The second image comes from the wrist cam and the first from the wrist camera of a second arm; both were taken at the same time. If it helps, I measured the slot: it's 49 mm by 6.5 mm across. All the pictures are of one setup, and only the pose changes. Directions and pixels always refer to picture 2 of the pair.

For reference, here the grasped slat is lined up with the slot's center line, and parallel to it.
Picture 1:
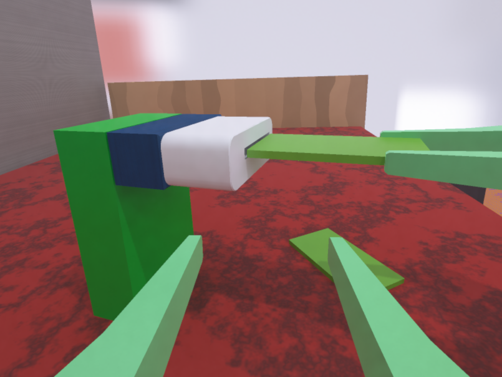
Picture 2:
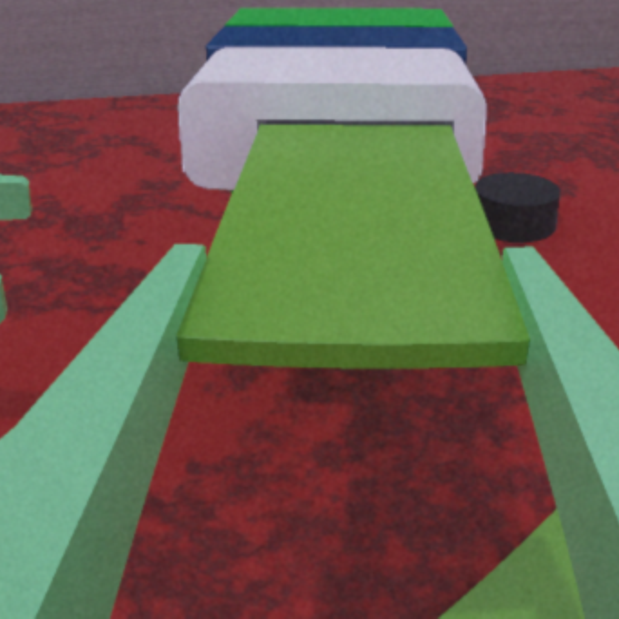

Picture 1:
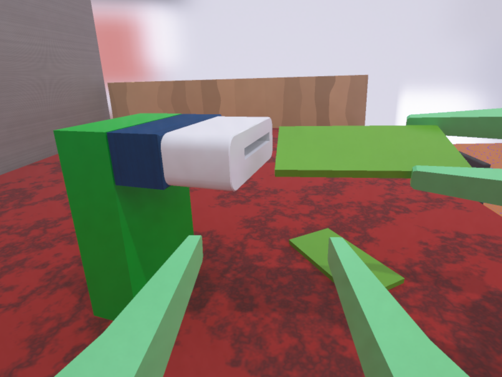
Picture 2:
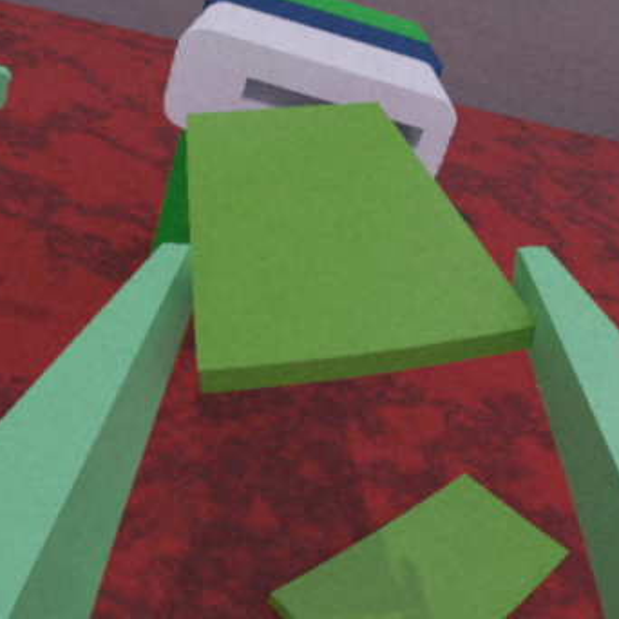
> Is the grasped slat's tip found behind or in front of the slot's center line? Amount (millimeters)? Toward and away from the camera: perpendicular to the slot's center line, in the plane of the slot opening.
3.7 mm in front
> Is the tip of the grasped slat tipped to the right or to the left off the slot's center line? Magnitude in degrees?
11 degrees left
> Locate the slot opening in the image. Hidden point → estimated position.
[332, 114]

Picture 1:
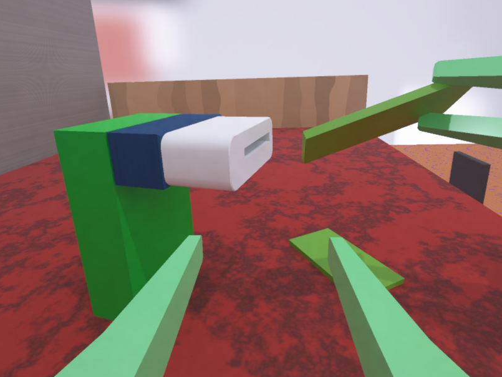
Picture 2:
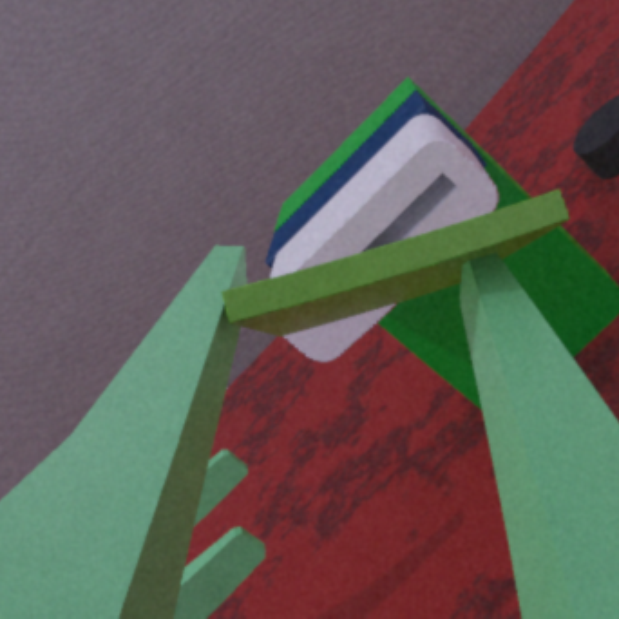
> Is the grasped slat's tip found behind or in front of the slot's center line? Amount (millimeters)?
5.8 mm behind
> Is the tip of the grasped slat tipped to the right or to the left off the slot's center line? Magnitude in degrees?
4 degrees left
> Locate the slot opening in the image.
[389, 239]

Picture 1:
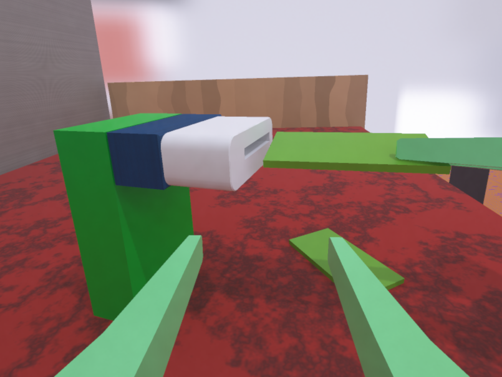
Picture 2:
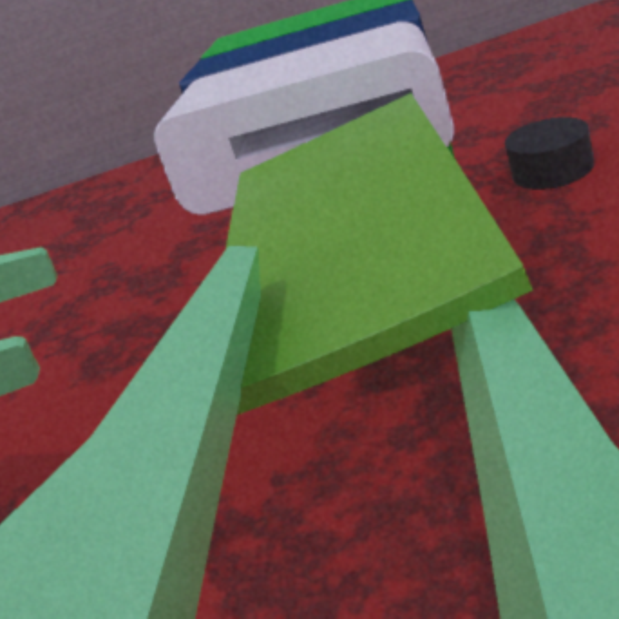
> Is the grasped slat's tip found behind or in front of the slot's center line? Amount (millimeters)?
1.5 mm behind
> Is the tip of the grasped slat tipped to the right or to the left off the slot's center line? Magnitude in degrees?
5 degrees left
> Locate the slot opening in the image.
[322, 124]

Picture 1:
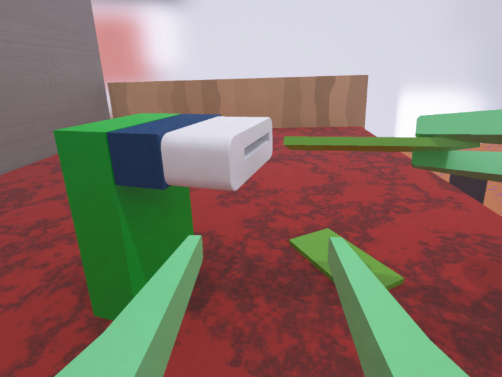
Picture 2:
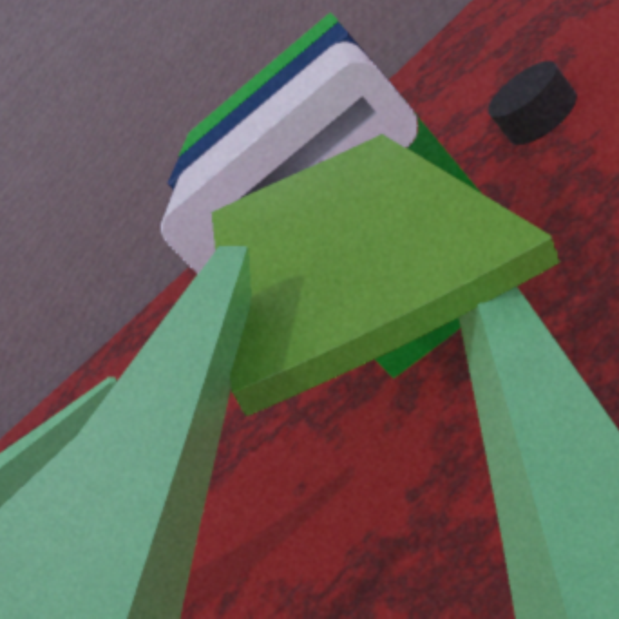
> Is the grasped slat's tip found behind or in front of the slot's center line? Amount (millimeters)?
0.6 mm in front
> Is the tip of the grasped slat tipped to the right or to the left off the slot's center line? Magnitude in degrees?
7 degrees left
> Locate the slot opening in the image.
[300, 162]
